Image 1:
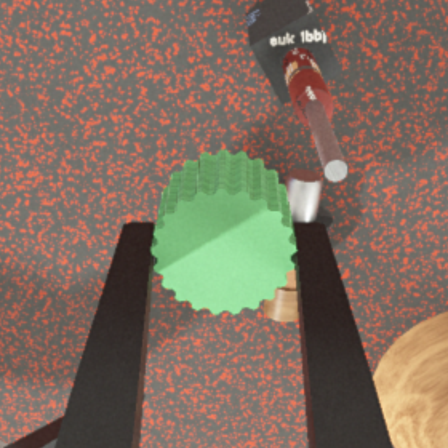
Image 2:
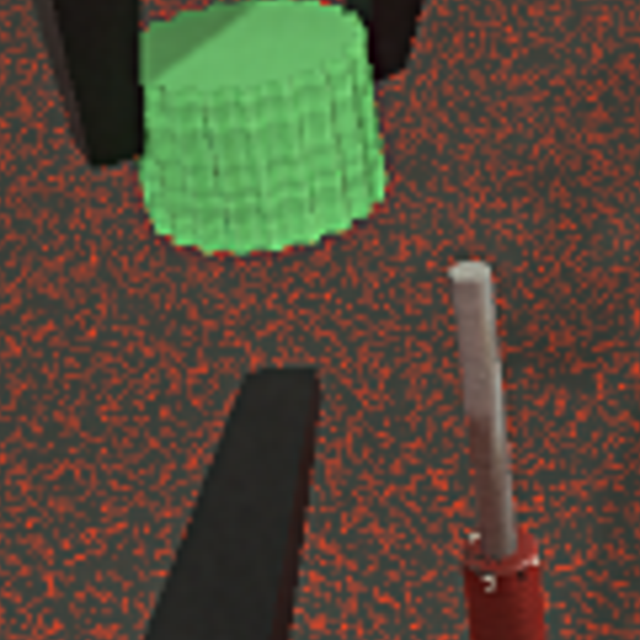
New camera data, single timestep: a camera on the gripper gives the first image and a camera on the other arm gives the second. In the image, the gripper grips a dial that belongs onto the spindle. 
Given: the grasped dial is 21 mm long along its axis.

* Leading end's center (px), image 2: (269, 196)
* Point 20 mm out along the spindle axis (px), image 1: (347, 204)
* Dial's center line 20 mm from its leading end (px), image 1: (223, 251)
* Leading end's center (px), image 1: (225, 209)
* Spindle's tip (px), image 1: (336, 170)
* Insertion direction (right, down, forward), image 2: [0.05, 0.84, 0.54]
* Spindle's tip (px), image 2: (470, 271)
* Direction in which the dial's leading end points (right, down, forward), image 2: [0.06, 0.84, 0.55]
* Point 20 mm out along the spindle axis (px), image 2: (457, 145)
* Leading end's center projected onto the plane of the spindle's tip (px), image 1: (225, 172)
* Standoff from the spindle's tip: 22.1 mm
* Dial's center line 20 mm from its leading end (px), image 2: (241, 51)
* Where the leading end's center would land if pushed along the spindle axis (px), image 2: (294, 342)
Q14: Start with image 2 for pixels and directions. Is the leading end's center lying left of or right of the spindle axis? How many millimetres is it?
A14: Left, 25.8 mm
